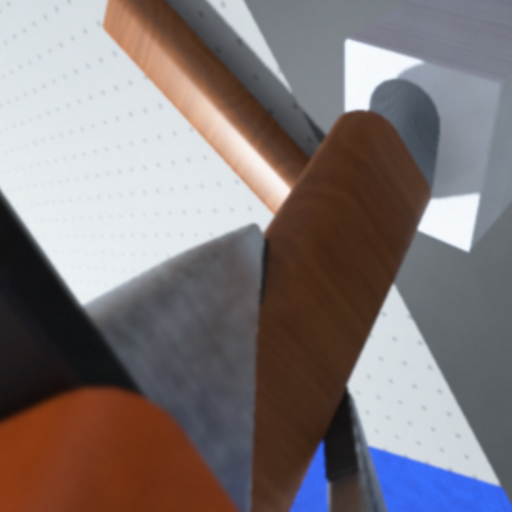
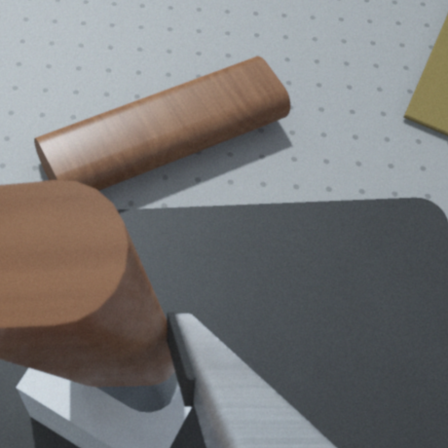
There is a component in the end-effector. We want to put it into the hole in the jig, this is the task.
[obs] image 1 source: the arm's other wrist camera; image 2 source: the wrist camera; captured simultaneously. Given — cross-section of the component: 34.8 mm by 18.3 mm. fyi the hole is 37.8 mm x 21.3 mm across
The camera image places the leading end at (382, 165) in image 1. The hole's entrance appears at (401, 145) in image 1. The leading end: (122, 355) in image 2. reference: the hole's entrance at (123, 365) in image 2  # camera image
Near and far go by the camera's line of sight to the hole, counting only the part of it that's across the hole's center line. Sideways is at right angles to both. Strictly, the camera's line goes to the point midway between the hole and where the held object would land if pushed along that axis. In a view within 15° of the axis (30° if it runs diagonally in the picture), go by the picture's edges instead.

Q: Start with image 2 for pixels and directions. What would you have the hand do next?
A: Tilt the component's back end 11.4° right and 8.8° up in the image, pivoting on its leading end. Twist it 31.2° clockwise, as seen from its back end. Then push it straight in.
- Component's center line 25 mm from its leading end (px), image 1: (347, 230)
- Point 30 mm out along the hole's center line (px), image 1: (334, 203)
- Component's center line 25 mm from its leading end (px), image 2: (108, 345)
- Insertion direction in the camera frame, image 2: [-0.02, 0.40, 0.91]
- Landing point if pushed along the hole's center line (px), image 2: (120, 363)
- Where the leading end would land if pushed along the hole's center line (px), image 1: (400, 149)
